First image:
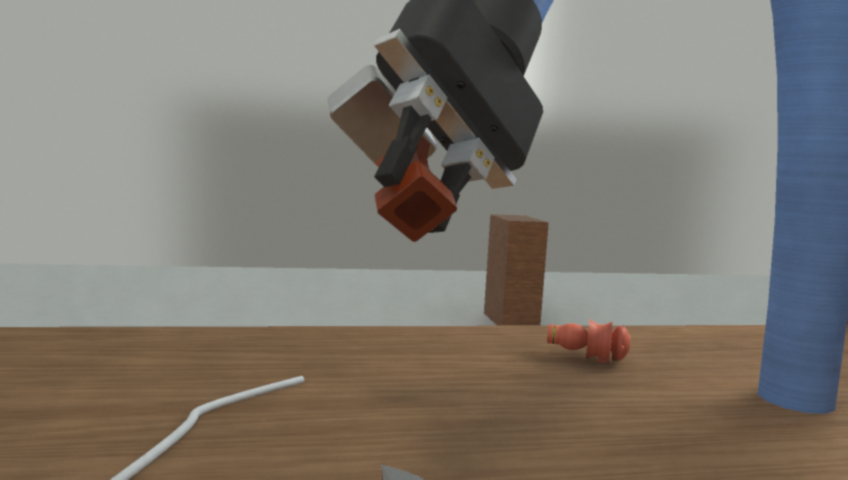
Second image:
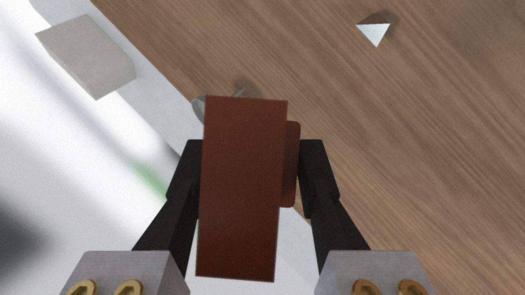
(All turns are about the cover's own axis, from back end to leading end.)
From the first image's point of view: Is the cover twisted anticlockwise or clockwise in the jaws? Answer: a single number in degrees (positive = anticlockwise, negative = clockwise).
+4
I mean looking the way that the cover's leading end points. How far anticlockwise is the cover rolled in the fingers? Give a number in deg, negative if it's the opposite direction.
-4
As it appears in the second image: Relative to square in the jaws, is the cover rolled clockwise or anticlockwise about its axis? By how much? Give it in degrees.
4 deg clockwise
